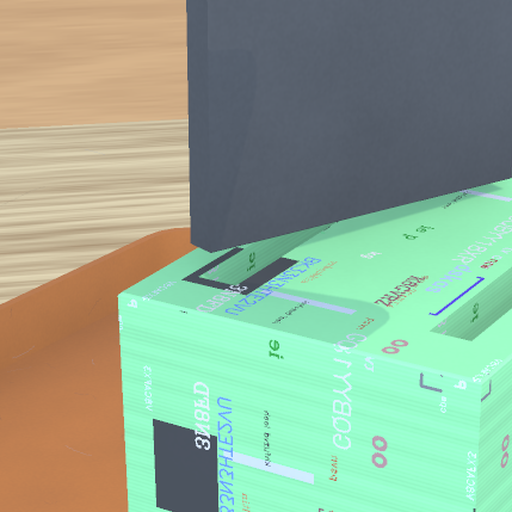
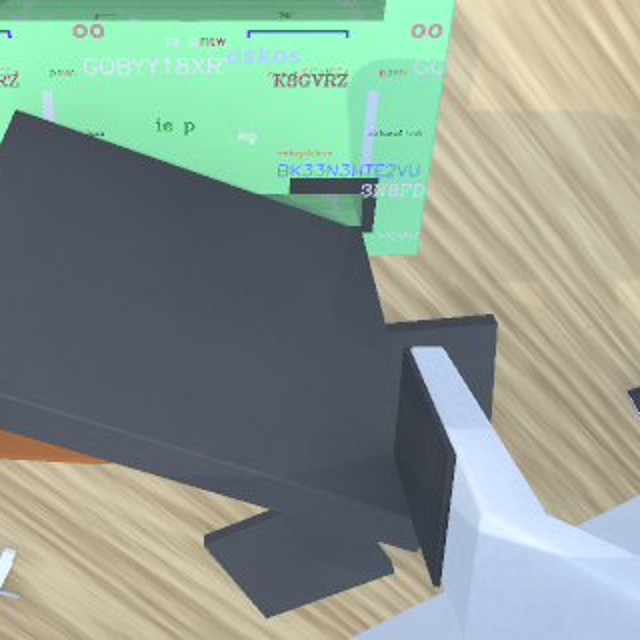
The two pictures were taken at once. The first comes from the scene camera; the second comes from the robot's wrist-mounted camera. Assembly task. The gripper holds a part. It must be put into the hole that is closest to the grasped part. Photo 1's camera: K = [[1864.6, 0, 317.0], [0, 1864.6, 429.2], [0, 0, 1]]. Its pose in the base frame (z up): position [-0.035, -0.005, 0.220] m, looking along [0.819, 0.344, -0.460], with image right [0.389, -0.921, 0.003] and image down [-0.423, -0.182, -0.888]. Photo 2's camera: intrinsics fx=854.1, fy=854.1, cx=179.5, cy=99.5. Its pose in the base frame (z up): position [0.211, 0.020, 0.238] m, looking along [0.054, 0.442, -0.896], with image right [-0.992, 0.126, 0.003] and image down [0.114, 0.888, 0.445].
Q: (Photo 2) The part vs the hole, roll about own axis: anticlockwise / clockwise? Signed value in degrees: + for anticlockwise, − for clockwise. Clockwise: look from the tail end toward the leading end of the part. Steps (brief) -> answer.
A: Across its leading end, its midline runs from [11, 121] to [354, 241]
Matched to the hole, that would run from [5, 179] to [373, 186]
So it's rolled about 21° clockwise
Answer: -21

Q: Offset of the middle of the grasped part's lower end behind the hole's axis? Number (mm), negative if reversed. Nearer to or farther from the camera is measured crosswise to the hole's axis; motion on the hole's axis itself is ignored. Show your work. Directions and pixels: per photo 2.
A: Photo 2: leading end at [188, 183], hole at [181, 210]
Photo 1: leading end at [360, 209], hole at [323, 215]
Let g be the gap along the axis, d the offset away from photo 2's camera, and s the offset to the right in photo 2
s ≈ 1.2 mm
In photo 2 it looks -4.5 mm out along the axis: 0.56 g + 0.83 d - 0.01 s = -4.5
In photo 1 it looks 0.9 mm out along the axis: 0.93 g + 0.17 d - 0.31 s = 0.9
Solving: g = 2.7 mm, d = -7.2 mm
Answer: -7.2

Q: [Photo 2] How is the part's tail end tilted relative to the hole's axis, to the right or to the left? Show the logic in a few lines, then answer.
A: Leading end at [188, 183]
50 mm back along its center line: [175, 423]
If it were straight, that would be at [193, 419]
The difference has a component of 17.4 px to the left
At about 8.88 px/mm, that's 17.4 / 8.88 = 2.0 mm
Its tail end leans asin(2.0 / 50) = 2° that way, so its leading end points to the right
Answer: left

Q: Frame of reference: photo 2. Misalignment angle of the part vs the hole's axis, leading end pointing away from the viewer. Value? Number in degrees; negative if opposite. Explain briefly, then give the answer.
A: If it were straight, the part would be seen about 32° from end-on
It's seen about 33° from end-on
Its tail end leans 33 - 32 = 1° away from the viewer, so its leading end points toward the viewer
Answer: -1

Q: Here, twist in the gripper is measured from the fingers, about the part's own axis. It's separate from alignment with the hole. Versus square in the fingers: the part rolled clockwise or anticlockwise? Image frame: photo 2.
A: clockwise
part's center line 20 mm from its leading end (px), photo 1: [362, 83]
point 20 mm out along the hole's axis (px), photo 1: [324, 92]
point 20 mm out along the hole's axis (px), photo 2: [181, 284]
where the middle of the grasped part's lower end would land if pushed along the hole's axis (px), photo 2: [187, 174]
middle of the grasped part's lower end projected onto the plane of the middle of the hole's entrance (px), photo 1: [359, 226]

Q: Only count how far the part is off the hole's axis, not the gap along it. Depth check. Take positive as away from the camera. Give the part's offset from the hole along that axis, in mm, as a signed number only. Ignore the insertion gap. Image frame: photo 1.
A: -4.5

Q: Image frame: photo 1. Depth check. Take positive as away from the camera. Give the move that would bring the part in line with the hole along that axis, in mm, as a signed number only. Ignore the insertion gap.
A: +4.5

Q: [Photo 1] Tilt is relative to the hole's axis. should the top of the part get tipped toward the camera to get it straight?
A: yes

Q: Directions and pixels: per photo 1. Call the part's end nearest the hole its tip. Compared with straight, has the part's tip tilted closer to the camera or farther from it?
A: Closer to the camera.

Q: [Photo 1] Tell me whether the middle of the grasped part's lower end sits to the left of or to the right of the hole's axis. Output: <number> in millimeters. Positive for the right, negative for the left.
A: +5.7

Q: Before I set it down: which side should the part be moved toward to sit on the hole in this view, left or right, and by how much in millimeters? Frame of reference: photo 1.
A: Left, 5.7 millimeters

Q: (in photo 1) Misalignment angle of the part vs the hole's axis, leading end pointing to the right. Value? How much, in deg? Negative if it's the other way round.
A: 0

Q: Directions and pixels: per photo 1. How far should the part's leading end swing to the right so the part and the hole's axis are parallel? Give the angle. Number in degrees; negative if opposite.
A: 0
